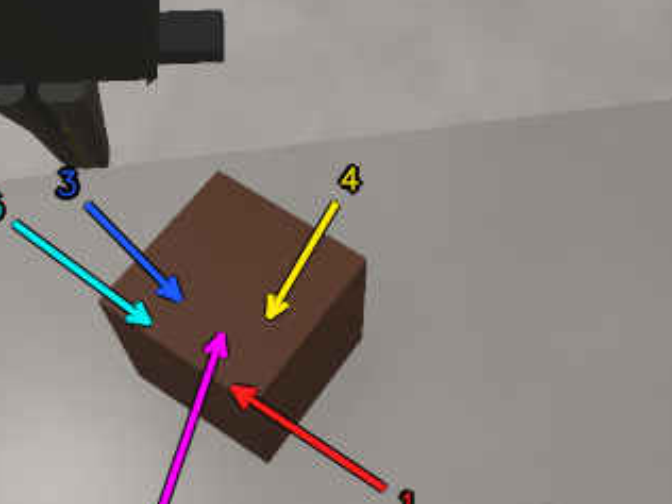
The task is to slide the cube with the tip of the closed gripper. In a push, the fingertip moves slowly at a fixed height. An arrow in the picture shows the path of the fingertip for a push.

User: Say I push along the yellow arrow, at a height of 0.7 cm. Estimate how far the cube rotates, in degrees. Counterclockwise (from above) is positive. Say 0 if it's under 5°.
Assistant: 0
